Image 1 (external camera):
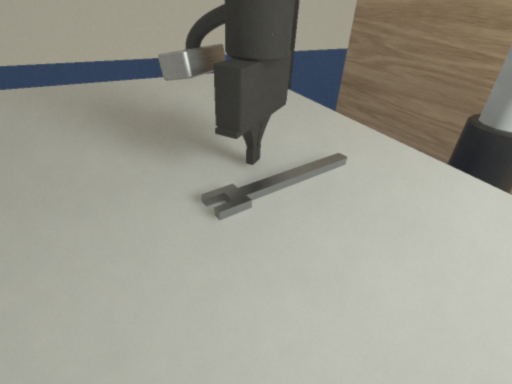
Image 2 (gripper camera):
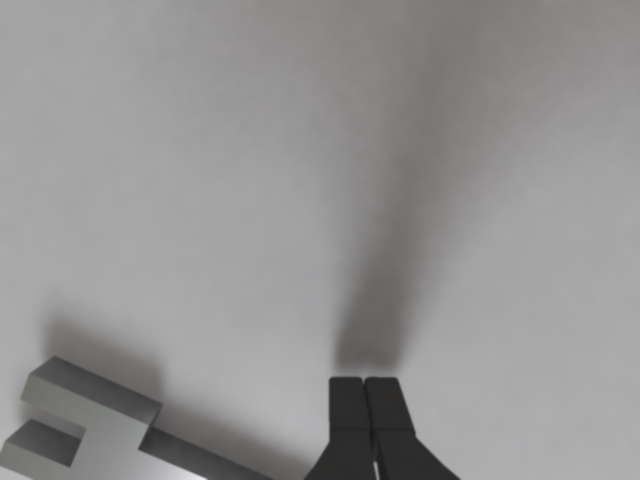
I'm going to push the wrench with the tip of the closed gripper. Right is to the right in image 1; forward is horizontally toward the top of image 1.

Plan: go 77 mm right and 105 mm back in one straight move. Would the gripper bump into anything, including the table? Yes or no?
Yes
